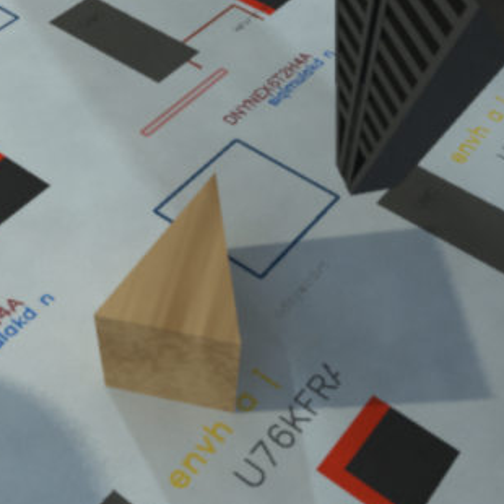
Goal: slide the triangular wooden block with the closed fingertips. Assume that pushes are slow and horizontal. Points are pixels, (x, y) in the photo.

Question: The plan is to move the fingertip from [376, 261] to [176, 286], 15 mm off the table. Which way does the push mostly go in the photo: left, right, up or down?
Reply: left

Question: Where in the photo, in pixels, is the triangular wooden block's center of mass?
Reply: [184, 310]

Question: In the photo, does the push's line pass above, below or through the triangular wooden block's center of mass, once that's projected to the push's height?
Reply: Above it

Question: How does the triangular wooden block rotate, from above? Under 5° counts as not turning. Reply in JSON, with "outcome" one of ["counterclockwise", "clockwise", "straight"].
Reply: {"outcome": "counterclockwise"}
